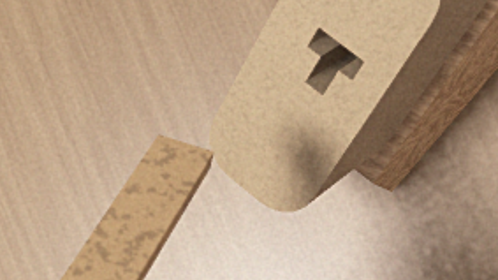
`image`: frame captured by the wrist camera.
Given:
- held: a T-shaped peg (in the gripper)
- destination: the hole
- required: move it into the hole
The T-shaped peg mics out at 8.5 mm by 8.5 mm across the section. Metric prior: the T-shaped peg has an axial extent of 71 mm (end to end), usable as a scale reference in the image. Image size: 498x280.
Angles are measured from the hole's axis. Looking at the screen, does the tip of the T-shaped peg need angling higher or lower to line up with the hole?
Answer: Lower
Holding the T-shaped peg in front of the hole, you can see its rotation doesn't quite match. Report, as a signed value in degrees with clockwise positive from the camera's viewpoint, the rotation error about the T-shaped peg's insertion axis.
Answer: -14 degrees
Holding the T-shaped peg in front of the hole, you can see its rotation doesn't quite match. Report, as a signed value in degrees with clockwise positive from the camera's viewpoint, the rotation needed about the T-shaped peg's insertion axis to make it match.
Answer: +14 degrees
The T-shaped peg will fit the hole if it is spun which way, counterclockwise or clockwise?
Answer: clockwise
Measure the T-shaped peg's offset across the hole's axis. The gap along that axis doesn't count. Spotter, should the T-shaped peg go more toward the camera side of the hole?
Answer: Yes
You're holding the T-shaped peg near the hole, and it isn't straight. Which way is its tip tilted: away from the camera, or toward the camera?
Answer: away
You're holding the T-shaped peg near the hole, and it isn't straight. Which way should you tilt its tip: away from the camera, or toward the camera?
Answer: toward
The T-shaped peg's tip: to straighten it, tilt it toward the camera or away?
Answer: Toward, by 7°.
